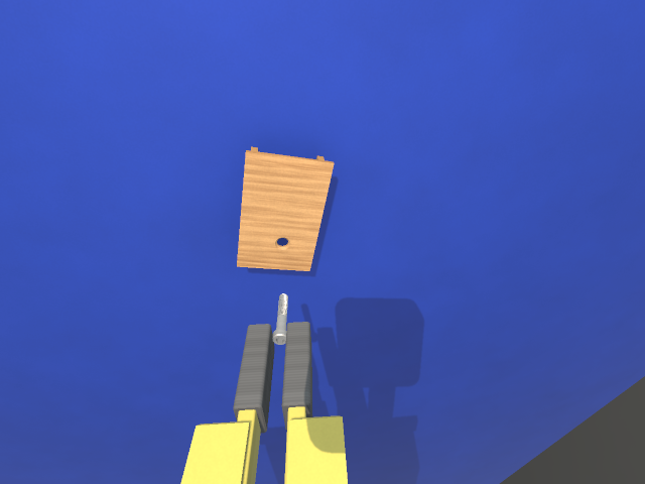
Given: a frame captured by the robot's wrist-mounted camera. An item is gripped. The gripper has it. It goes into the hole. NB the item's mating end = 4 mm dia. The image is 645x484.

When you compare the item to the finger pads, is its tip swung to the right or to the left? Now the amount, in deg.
0.0°
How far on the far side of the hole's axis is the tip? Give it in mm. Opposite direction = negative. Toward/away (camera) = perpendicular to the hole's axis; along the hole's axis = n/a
9.9
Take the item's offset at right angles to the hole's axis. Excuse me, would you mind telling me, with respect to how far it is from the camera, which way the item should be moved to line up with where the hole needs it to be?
Nearer the camera
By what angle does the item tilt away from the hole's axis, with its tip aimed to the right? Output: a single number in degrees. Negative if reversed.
5.5
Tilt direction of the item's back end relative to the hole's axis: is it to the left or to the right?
left
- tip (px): (283, 296)
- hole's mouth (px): (282, 243)
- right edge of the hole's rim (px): (288, 243)
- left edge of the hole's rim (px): (277, 244)
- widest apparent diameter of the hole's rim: 12 px
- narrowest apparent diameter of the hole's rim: 9 px
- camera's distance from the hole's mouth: 17.9 cm
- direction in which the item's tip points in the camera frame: [-0.05, -0.55, 0.83]
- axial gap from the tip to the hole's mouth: 26.2 mm
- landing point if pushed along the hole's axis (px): (281, 259)
